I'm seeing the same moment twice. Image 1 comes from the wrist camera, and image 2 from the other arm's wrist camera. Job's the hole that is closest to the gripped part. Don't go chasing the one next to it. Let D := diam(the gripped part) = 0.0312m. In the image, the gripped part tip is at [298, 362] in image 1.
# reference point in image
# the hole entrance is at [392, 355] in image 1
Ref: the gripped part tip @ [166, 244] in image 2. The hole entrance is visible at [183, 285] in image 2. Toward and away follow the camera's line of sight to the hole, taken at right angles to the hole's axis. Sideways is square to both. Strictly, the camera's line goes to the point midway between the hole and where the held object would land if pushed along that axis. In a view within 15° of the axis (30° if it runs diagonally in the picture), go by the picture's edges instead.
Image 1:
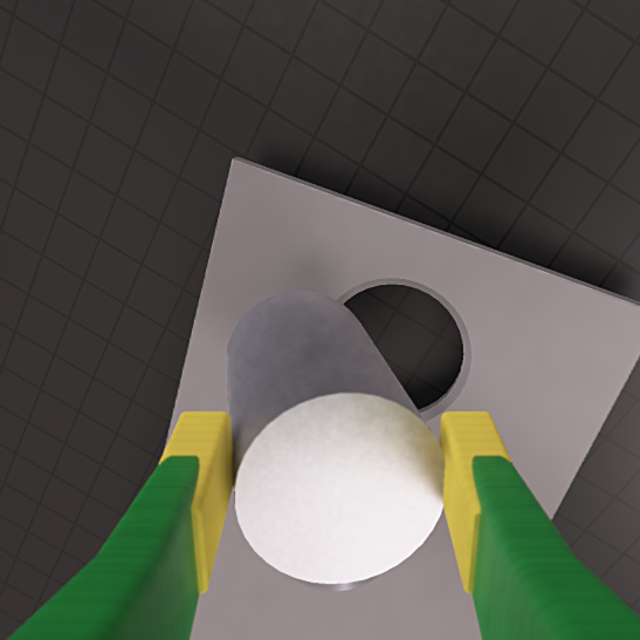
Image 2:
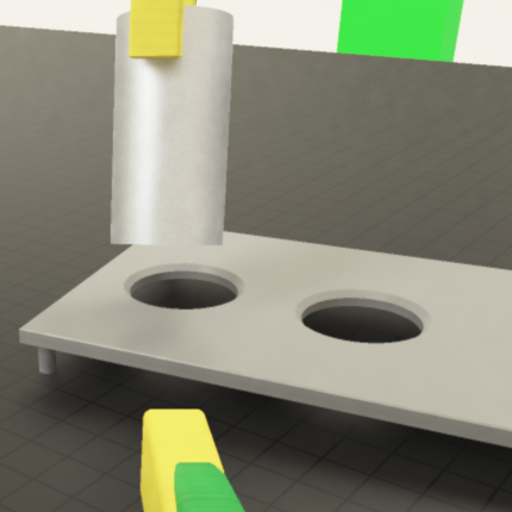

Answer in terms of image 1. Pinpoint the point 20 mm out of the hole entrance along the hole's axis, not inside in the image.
[380, 386]
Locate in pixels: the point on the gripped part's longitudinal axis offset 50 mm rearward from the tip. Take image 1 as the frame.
[334, 466]
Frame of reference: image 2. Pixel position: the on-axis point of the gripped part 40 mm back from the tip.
[171, 93]
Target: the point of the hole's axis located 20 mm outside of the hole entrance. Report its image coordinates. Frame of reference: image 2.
[186, 221]
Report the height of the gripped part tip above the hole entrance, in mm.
19 mm
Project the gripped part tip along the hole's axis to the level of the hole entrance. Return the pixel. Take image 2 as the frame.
[164, 307]
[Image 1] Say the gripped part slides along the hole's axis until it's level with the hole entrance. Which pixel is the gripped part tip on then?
[317, 335]
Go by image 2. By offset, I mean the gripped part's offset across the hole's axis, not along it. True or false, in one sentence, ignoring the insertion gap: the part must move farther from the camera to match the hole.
True, it must move farther from the camera.
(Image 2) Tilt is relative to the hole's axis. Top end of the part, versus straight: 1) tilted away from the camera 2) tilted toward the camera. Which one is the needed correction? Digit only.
2
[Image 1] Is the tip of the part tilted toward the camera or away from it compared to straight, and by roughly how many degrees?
Away from the camera, 9°
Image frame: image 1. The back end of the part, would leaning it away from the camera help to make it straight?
Yes
